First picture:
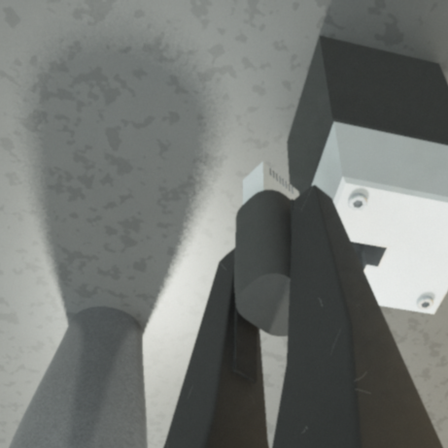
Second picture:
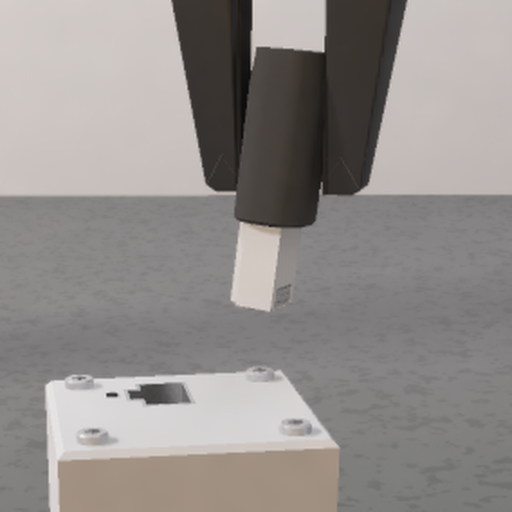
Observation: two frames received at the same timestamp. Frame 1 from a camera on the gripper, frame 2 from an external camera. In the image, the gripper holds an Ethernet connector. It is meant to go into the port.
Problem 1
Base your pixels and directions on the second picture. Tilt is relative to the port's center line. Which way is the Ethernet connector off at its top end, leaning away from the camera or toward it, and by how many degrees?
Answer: Away from the camera, 2°
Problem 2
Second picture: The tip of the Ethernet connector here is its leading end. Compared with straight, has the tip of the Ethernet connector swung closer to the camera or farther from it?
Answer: closer
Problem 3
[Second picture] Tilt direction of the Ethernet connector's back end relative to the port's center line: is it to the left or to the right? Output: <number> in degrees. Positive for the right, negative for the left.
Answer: 6
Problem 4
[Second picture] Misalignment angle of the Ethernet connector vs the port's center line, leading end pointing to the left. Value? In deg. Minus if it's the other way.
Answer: 6
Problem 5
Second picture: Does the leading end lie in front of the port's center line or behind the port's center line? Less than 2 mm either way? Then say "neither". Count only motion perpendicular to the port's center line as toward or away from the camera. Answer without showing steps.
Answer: Behind
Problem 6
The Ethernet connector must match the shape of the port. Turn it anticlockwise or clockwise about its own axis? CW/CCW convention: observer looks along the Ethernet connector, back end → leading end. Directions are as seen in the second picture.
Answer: Anticlockwise
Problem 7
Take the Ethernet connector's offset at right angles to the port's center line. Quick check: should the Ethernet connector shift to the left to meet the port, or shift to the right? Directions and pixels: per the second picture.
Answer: It should shift to the left.
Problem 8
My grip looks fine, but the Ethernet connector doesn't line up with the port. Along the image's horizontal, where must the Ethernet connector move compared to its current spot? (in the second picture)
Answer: To the left of it.
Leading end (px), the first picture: [271, 185]
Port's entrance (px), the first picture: [361, 253]
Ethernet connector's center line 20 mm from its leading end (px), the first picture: [273, 232]
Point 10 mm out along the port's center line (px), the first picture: [365, 279]
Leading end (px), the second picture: [263, 305]
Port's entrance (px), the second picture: [164, 393]
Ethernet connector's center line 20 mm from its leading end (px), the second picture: [278, 193]
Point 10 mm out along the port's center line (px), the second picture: [164, 333]
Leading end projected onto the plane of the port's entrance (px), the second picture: [263, 344]
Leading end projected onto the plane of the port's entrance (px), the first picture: [270, 167]
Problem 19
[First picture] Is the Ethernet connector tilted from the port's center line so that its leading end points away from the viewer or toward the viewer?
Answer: Away
